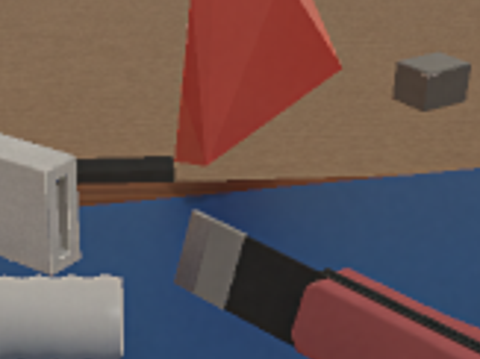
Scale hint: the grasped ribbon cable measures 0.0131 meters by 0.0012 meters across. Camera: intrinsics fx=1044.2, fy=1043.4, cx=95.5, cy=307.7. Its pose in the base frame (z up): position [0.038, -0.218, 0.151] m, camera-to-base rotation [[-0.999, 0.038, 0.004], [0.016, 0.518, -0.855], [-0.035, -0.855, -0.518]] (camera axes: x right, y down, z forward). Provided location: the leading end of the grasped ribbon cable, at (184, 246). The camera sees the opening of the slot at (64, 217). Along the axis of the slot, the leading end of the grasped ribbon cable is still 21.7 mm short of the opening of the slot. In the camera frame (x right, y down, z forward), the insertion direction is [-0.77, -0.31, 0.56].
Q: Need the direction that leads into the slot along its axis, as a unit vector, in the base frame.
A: [0.76, -0.65, 0.00]
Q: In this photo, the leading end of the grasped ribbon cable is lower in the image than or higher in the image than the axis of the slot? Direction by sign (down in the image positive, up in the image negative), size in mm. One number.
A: -1.8
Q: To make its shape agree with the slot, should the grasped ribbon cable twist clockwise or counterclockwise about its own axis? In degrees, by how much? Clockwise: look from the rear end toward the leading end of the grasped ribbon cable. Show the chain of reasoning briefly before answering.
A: Across its leading end, its midline runs from (175, 282) to (194, 210)
Matched to the slot, that would run from (179, 279) to (190, 212)
So it's rolled about 9° clockwise
Answer: 9° counterclockwise
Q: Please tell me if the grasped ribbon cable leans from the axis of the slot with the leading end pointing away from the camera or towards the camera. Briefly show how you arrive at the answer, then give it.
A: If it were straight, the grasped ribbon cable would be seen about 59° from end-on
It's seen about 64° from end-on
Its rear end leans 64 - 59 = 5° away from the camera, so its leading end points towards the camera
Answer: towards
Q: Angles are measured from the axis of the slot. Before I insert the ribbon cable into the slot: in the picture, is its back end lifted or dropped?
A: Dropped
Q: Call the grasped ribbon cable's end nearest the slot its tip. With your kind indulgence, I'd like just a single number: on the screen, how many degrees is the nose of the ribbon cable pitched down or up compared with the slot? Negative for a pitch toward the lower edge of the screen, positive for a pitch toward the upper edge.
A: +8°
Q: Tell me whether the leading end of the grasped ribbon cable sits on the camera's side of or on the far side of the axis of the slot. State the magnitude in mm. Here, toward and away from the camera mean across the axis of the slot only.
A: 4.3 mm to the far side
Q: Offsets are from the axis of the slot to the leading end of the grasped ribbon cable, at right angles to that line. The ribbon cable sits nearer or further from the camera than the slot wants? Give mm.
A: Further, 4.3 mm.
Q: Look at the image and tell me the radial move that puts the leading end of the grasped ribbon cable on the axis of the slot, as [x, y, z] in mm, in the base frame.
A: [3.0, 3.5, 0.9]
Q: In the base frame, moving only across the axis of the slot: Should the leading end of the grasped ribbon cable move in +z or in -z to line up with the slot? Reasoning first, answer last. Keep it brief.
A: Move down in the image ≈ 1.8 mm, along [0.36, 0.42, -0.84]
Move away from the camera ≈ -4.3 mm, along [-0.54, -0.63, -0.55]
z: 1.8 × -0.84 + -4.3 × -0.55 = 0.9 mm
Answer: +z
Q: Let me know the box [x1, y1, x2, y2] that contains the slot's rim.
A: [57, 176, 70, 257]
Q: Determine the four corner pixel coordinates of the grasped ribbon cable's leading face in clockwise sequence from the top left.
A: (192, 211), (196, 209), (177, 281), (173, 283)
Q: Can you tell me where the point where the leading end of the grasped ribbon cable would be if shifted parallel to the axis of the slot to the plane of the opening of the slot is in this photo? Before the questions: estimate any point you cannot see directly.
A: (82, 212)
